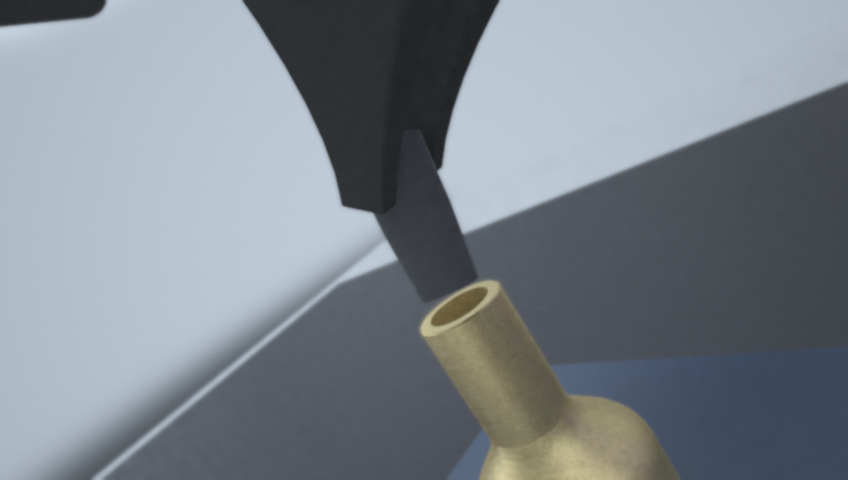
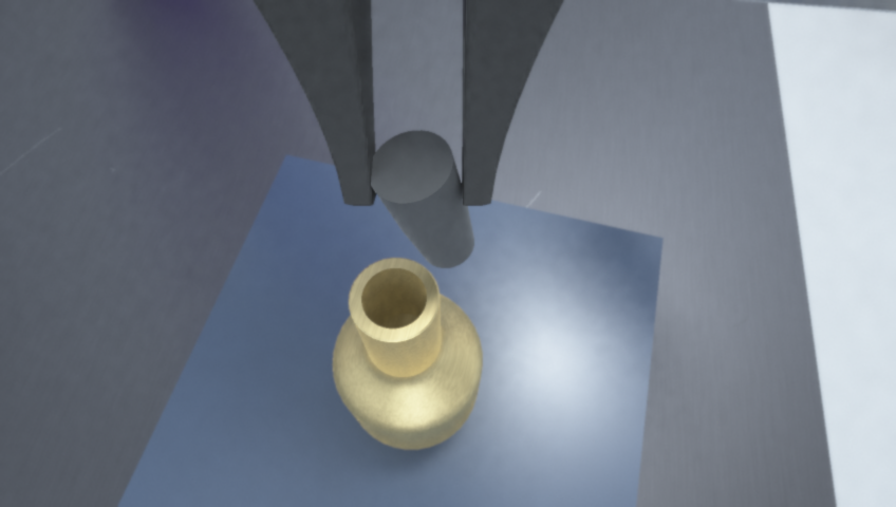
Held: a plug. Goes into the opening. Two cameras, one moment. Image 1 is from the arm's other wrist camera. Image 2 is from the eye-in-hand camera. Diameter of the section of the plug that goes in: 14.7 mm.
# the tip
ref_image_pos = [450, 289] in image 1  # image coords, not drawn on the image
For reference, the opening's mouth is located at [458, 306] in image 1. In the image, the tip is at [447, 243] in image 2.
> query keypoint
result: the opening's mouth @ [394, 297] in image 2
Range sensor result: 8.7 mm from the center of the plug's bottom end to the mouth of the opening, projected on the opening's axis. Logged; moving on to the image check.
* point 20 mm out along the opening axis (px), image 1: [412, 232]
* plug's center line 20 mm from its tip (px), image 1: [407, 197]
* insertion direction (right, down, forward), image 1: [0.52, 0.83, 0.17]
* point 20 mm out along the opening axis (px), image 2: [385, 260]
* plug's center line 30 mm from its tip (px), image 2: [411, 168]
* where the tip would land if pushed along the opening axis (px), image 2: [447, 260]
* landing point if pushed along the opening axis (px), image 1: [473, 325]

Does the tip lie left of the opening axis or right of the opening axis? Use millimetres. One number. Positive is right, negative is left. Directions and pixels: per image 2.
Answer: 13.5

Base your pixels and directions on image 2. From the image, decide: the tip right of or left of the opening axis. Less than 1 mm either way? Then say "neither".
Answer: right

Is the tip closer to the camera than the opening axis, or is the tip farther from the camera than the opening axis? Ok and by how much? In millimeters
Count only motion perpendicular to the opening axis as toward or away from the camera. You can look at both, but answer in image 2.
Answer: farther, 8.0 mm

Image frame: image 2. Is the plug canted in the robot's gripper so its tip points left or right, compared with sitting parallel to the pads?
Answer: right

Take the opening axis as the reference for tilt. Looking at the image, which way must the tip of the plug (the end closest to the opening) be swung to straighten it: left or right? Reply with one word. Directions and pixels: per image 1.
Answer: right

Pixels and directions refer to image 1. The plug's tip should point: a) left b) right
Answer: b
